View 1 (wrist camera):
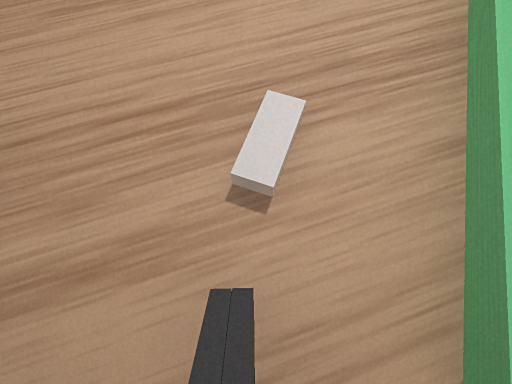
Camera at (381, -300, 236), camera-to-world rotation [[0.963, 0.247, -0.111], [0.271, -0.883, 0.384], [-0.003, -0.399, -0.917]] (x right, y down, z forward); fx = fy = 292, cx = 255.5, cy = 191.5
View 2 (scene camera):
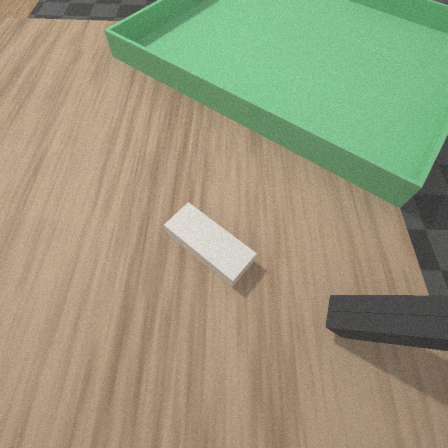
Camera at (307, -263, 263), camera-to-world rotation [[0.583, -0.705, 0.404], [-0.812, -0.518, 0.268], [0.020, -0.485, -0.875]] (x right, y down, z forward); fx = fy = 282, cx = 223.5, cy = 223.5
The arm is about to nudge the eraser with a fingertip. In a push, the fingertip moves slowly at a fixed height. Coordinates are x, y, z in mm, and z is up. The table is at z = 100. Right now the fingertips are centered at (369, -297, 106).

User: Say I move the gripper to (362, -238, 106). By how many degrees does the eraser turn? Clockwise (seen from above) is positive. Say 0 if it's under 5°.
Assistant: 0
